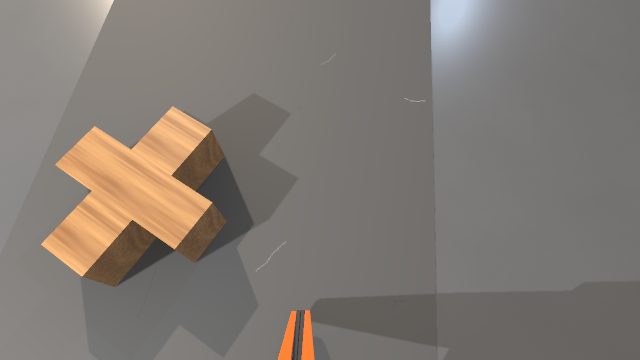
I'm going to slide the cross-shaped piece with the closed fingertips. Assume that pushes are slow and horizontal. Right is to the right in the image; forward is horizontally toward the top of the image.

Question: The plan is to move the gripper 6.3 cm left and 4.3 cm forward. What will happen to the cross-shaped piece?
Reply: It slides along with almost no turn.
